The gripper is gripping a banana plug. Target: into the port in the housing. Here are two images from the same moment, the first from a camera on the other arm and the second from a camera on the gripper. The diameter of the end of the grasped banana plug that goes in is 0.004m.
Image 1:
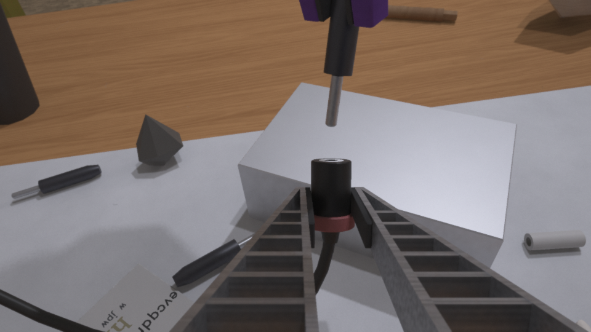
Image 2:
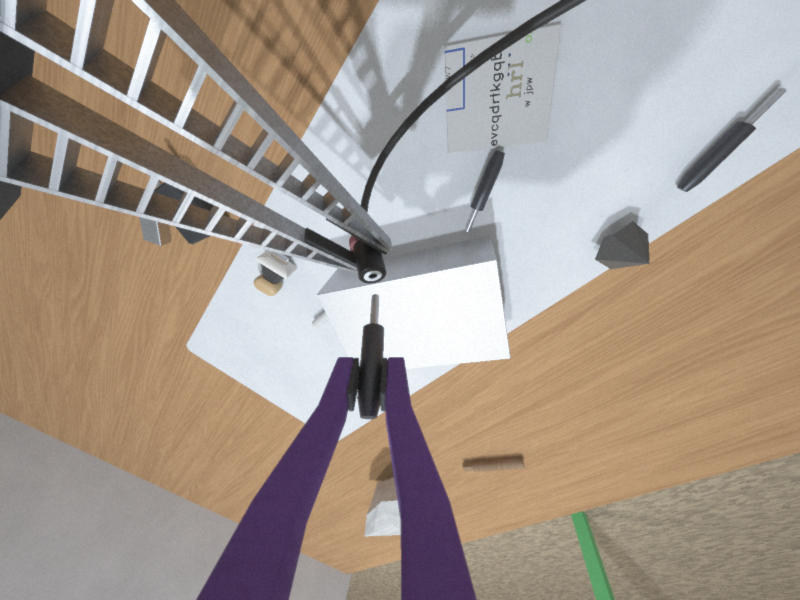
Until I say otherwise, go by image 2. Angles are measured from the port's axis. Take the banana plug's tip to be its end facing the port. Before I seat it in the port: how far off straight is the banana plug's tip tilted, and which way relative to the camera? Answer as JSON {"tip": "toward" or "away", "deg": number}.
{"tip": "away", "deg": 6}

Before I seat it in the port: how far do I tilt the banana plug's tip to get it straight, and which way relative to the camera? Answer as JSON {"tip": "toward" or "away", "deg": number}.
{"tip": "toward", "deg": 6}

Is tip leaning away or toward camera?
away

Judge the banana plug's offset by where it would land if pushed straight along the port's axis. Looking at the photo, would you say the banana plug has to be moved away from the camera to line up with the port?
Yes

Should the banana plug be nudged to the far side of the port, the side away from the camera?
Yes

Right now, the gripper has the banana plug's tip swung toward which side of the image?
Right

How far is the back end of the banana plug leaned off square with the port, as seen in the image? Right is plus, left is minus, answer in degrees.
-13°

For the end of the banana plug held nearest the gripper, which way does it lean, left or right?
left

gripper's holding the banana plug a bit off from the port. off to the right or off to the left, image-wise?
to the left

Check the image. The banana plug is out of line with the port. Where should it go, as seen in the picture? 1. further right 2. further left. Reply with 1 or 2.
1
